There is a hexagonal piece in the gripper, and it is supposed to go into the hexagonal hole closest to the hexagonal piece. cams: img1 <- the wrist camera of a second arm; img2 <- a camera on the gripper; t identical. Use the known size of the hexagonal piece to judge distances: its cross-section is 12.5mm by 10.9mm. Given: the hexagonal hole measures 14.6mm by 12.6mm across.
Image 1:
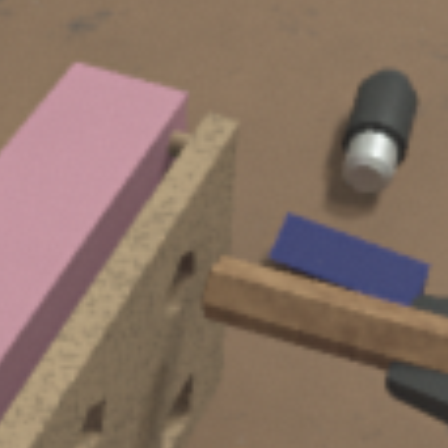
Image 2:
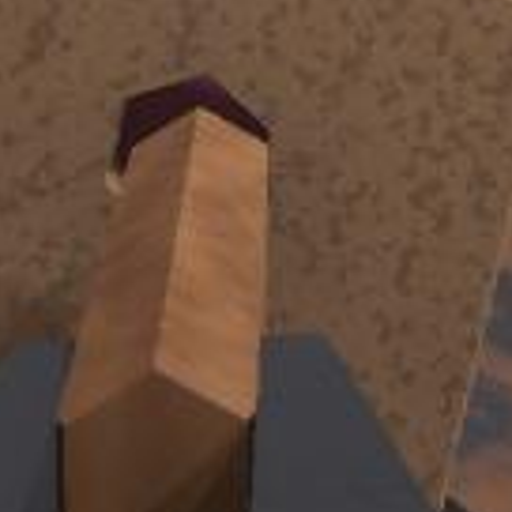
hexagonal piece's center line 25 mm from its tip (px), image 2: (184, 291)
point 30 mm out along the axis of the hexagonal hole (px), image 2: (156, 295)
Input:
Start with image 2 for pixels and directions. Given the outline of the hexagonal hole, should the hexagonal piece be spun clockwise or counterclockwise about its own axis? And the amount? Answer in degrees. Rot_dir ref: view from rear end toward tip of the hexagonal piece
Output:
clockwise, 15°
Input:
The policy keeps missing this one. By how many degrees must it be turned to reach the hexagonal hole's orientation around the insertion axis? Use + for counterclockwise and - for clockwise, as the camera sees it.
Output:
-15°
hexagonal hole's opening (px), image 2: (188, 157)
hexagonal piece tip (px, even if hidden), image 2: (200, 183)
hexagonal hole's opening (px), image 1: (181, 282)
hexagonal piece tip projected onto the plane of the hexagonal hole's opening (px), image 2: (205, 160)
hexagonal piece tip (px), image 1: (212, 286)
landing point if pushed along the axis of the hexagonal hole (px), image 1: (184, 277)
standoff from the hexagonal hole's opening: 5.8 mm
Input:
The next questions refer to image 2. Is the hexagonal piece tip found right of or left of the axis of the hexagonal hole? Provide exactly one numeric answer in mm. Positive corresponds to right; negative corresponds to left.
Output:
+1.4
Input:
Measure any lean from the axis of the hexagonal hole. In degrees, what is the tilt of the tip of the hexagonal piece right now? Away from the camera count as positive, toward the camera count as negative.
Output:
+2°
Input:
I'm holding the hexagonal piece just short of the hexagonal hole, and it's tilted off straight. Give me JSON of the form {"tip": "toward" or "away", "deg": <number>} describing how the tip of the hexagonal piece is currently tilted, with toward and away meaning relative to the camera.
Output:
{"tip": "away", "deg": 2}
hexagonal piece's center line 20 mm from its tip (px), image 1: (310, 314)
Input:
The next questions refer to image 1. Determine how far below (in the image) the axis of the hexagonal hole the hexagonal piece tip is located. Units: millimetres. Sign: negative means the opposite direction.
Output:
-1.1
